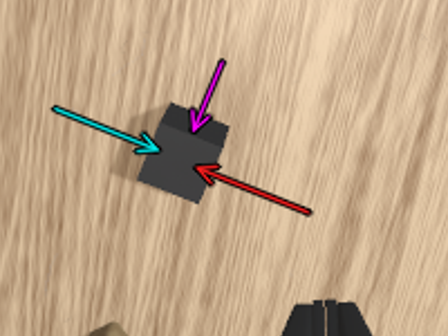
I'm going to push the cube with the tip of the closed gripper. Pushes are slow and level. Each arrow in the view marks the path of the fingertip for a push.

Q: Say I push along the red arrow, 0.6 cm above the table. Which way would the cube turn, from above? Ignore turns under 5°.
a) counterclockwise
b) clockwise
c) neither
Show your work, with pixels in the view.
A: The push goes from (308, 212) to (197, 168).
In the view, it goes mostly left.
The center of mass is at (184, 152). Projected to the push's height, it's at (187, 145).
The push's line passes below the center of mass.
Pushing left, below the center of mass, turns it clockwise.
Answer: b
